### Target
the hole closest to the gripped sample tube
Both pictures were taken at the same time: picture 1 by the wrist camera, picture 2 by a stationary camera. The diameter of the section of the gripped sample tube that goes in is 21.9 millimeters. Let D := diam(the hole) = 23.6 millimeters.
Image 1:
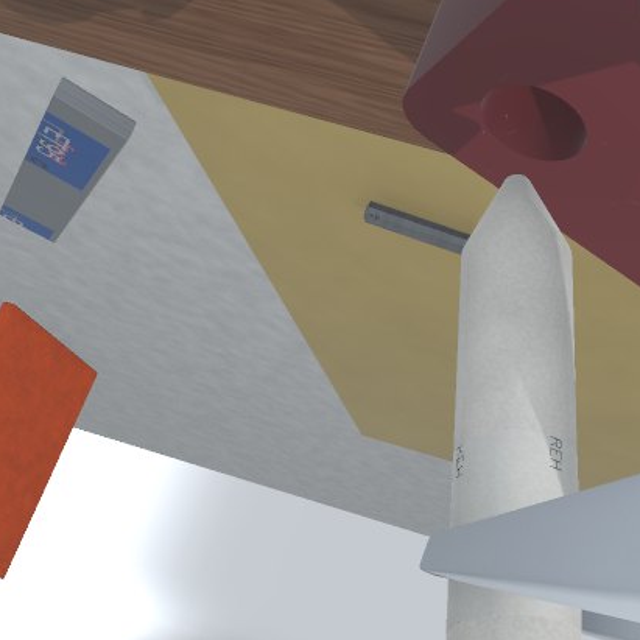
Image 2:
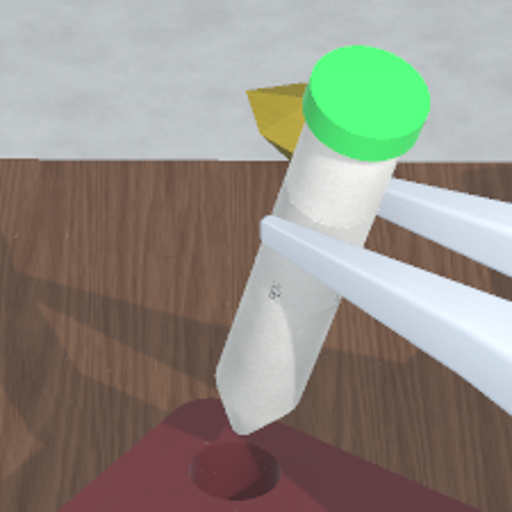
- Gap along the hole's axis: 16 mm
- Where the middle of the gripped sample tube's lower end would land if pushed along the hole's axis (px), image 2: (240, 473)
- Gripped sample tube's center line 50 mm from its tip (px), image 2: (286, 310)
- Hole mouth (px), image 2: (234, 470)
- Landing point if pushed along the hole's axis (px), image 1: (539, 121)
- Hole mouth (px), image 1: (533, 124)
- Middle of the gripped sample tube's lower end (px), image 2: (242, 426)
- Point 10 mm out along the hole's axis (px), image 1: (519, 164)
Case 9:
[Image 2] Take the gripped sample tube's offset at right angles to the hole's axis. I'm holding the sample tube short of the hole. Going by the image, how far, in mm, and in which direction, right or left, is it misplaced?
2 mm, right
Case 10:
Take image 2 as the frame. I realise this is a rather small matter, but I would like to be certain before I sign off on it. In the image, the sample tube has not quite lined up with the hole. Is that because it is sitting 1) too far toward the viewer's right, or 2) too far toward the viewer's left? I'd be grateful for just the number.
1
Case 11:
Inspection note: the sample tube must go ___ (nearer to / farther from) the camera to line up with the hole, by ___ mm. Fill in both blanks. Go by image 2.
Farther from, 1 mm
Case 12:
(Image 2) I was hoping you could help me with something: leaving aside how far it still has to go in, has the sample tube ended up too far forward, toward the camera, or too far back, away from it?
forward
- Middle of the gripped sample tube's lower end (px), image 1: (517, 184)
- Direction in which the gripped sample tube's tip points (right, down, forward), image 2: [-0.17, 0.60, 0.78]
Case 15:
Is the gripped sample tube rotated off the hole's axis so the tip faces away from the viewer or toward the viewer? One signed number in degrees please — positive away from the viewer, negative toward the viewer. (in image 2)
17
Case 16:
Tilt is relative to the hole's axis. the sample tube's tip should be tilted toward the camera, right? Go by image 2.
yes
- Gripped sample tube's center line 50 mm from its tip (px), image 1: (515, 391)
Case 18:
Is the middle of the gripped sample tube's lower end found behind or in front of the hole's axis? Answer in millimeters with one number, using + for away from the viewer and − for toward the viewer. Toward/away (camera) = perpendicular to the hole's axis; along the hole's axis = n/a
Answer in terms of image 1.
-2
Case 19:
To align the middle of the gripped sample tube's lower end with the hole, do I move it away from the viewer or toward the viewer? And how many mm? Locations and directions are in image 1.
Away, 2 mm
